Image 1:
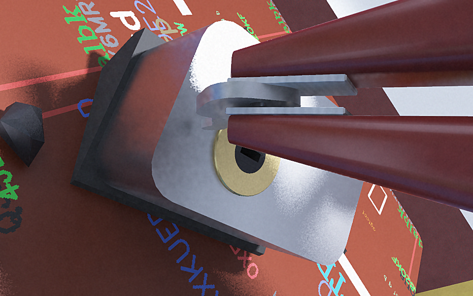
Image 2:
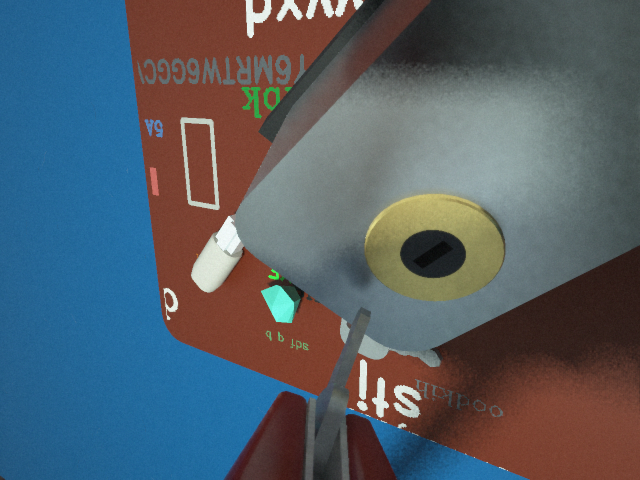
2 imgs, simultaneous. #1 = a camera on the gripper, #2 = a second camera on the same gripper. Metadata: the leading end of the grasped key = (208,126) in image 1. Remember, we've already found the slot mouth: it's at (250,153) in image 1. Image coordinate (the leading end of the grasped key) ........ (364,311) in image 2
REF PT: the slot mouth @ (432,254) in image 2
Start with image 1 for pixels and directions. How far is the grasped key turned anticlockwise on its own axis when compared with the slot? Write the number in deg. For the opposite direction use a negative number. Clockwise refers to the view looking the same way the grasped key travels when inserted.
21
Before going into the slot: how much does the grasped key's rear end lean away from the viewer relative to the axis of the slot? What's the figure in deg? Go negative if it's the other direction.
-17
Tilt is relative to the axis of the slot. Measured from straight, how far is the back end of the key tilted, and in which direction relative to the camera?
17°, toward the camera
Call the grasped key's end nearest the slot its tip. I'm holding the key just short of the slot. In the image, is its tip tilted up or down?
Down
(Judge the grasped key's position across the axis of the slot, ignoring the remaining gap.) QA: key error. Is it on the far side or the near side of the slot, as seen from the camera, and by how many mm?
Near side, 20.6 mm
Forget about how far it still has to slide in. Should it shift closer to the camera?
No
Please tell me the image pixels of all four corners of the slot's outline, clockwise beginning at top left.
(243,143), (260,154), (257,162), (239,152)
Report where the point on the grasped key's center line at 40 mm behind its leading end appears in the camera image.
(259,95)
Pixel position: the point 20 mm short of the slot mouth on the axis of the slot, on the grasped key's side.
(291,154)
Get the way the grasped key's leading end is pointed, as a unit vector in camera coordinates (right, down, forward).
[-0.35, 0.12, 0.93]
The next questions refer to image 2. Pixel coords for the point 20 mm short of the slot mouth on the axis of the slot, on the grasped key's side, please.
(432,322)
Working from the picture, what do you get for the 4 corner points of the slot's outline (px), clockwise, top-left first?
(412,260), (443,240), (453,248), (422,268)
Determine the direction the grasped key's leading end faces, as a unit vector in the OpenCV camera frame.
[0.37, -0.77, 0.52]
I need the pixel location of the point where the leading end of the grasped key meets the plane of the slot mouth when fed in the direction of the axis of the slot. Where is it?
(366,300)
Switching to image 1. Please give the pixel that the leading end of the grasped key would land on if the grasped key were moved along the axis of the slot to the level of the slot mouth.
(202,126)
